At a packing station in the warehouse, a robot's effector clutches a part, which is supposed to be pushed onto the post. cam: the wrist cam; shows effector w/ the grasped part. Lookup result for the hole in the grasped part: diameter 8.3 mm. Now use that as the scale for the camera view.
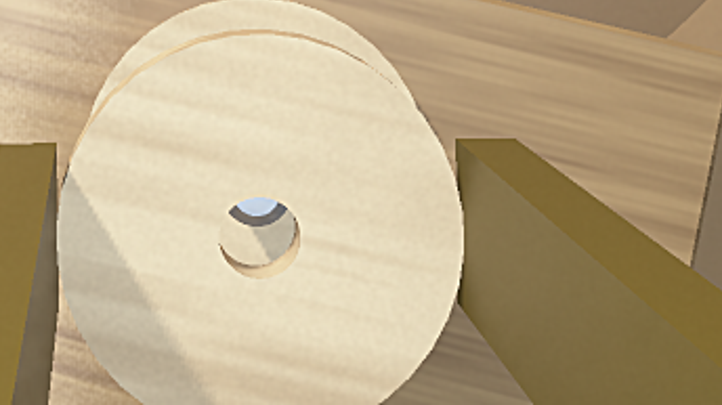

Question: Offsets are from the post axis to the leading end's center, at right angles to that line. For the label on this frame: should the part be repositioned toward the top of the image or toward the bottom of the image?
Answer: Top

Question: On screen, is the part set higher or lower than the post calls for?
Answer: lower

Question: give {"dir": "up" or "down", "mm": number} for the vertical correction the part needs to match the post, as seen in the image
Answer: {"dir": "up", "mm": 3}

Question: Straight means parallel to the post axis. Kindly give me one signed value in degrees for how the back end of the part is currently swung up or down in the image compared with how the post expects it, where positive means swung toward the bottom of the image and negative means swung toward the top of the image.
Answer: +5°

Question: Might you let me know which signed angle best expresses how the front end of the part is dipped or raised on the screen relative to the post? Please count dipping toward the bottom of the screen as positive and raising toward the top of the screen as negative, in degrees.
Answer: -5°

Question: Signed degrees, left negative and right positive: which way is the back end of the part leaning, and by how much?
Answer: +5°

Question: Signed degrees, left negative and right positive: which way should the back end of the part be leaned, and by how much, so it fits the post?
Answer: -5°

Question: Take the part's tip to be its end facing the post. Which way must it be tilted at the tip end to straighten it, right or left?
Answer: right
